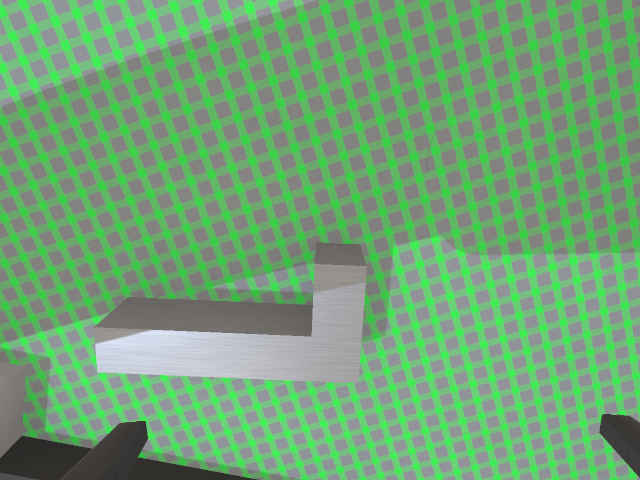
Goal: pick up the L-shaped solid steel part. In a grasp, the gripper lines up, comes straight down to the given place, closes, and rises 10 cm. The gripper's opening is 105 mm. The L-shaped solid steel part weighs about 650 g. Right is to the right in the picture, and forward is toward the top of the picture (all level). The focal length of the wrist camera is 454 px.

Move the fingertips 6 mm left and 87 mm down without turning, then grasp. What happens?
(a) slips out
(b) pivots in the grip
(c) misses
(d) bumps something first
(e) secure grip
e

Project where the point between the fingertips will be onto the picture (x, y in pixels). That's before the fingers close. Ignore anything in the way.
(337, 291)

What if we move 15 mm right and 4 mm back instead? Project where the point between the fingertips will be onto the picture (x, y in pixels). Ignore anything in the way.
(436, 439)

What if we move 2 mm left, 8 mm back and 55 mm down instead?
(348, 347)

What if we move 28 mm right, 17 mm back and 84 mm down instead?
(416, 332)
